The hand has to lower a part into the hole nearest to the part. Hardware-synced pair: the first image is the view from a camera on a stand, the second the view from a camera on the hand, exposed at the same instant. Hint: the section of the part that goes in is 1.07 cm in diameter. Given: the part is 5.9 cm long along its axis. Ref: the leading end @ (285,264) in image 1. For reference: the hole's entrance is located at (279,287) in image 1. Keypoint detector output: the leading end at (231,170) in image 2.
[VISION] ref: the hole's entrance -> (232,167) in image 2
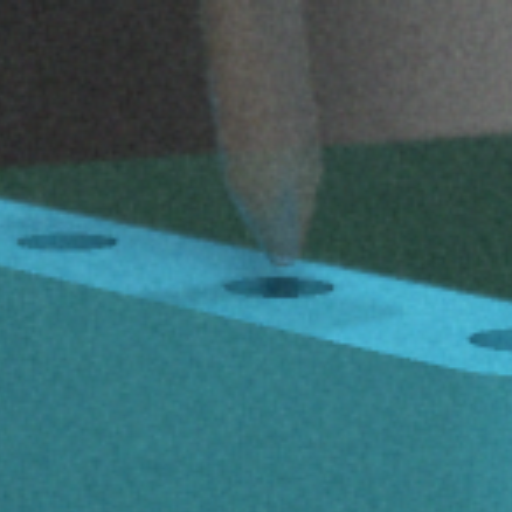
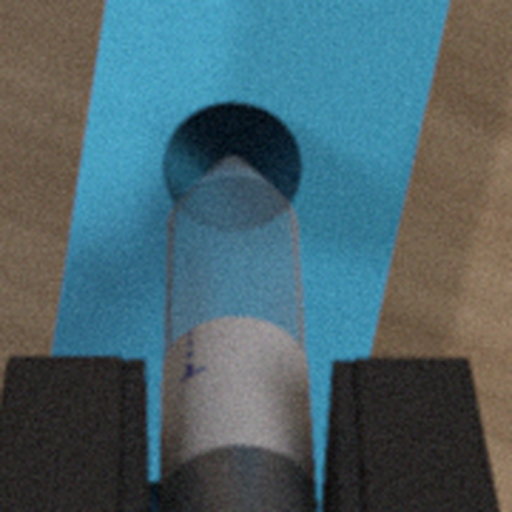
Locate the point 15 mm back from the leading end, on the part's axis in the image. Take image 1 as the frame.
(265,123)
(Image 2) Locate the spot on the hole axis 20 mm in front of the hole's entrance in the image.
(231,259)
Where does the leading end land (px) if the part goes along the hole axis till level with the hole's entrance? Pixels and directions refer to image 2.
(231,160)
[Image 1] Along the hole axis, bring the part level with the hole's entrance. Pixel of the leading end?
(284,287)
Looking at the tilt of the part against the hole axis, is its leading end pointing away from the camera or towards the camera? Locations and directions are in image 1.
Towards
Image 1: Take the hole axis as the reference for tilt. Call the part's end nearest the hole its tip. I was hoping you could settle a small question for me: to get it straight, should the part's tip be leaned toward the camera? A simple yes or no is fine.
No
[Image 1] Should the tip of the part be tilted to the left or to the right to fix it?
The tip should be tilted to the left.
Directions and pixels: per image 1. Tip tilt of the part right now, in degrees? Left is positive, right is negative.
-8.8°
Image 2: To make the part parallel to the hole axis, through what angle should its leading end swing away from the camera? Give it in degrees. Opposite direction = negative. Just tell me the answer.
10.5
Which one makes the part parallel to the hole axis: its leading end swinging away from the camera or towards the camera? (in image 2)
Away
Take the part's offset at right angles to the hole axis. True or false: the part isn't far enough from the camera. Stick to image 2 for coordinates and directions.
True
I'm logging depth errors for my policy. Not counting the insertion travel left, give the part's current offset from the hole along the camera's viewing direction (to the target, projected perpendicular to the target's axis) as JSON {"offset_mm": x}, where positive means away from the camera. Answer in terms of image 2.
{"offset_mm": -0.7}
